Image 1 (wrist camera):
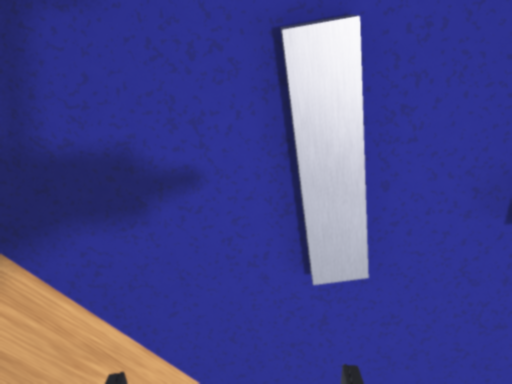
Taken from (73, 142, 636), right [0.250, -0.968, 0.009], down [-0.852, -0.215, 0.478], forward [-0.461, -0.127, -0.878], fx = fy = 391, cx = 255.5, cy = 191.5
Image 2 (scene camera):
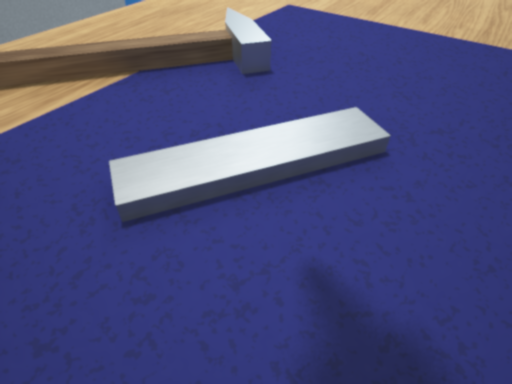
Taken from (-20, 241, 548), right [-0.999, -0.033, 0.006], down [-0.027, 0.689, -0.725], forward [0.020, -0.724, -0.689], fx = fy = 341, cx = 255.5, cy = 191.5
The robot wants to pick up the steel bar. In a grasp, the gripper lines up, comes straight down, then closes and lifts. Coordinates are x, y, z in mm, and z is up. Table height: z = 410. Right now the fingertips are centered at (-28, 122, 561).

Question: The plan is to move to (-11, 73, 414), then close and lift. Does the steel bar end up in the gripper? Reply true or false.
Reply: true

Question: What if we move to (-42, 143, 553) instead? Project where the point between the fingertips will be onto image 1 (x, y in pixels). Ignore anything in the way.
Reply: (162, 372)

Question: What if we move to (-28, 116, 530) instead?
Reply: (254, 303)

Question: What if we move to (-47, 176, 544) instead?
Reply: (67, 342)
